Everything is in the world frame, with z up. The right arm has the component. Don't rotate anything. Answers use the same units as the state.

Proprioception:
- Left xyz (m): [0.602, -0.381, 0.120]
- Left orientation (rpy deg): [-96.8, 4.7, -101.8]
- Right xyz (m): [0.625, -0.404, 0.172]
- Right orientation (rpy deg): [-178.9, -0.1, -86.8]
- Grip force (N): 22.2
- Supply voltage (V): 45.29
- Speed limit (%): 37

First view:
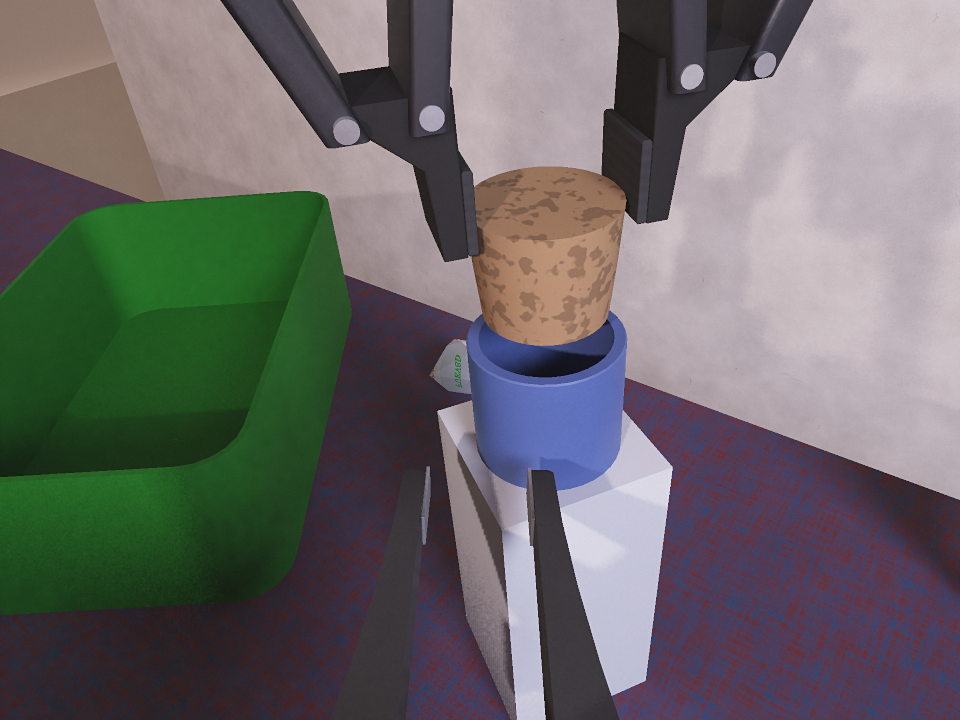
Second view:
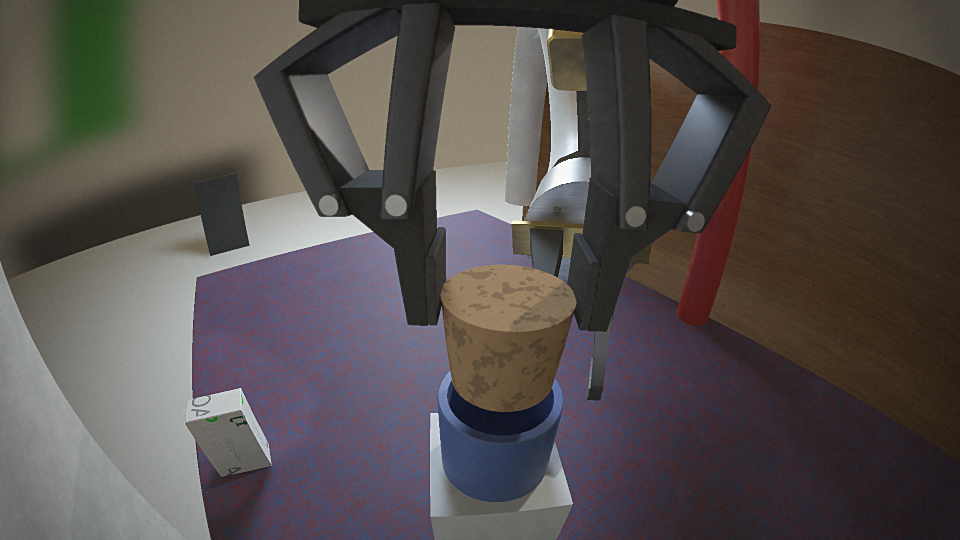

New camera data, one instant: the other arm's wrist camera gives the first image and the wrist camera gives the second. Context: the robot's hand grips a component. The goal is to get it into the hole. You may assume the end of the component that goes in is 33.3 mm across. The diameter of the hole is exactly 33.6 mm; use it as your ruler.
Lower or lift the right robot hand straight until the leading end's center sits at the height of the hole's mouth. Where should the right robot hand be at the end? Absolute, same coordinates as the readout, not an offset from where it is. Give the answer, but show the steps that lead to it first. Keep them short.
Now at [0.625, -0.404, 0.172]
Move by [0.000, 0.000, -0.008]
x: 0.625 + 0.000 = 0.625
y: -0.404 + 0.000 = -0.404
z: 0.172 - 0.008 = 0.164
=> [0.625, -0.404, 0.164]
